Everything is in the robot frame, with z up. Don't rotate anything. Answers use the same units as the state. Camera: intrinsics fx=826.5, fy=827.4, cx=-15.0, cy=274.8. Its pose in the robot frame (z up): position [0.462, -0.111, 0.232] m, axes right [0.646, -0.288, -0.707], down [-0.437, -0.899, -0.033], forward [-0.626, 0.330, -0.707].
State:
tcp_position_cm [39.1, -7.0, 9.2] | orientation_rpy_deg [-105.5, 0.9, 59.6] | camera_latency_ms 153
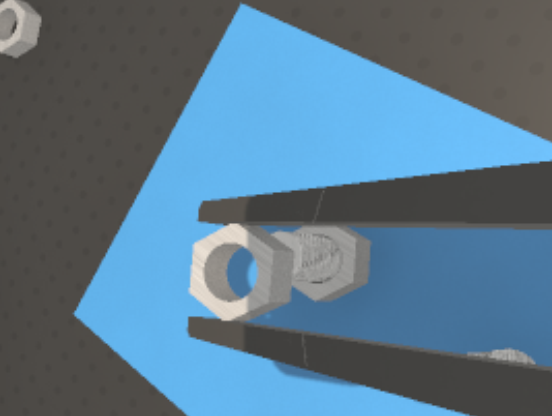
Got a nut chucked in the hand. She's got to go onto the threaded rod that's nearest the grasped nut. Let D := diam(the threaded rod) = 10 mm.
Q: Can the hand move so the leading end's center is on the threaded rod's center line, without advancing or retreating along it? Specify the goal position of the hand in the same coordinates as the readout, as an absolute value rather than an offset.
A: [39.1, -6.6, 9.2]
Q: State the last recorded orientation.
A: [-105.5, 0.9, 59.6]
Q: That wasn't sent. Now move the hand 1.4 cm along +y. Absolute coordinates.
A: [39.1, -5.6, 9.2]
